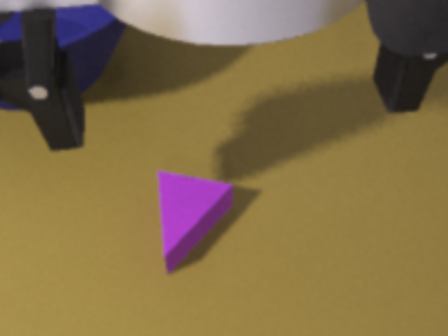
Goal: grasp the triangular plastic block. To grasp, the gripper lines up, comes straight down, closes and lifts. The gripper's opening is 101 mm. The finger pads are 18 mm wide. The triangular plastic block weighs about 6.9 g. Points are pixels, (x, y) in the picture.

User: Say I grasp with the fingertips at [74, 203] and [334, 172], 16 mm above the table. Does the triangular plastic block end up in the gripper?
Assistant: No.
